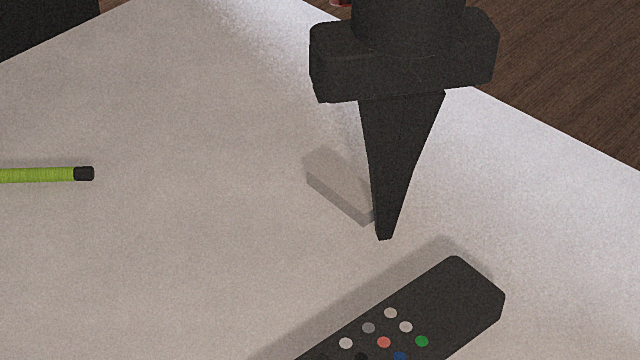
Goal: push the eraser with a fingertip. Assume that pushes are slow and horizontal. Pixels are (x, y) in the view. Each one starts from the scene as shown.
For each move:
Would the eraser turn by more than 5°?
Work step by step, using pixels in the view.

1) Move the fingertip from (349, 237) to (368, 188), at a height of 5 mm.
Center of mass: (346, 190)
Looking along the push, its line passes 13 mm right of the center of mass.
Pushing on the right turns it counterclockwise.
Answer: Yes

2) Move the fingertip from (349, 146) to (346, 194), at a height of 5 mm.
Center of mass: (346, 190)
The line of the push goes through the center of mass.
The fingertip meets that side 45° from head-on, so it slides along it, and the force ends up right of the center of mass.
That turns it counterclockwise.
Answer: Yes
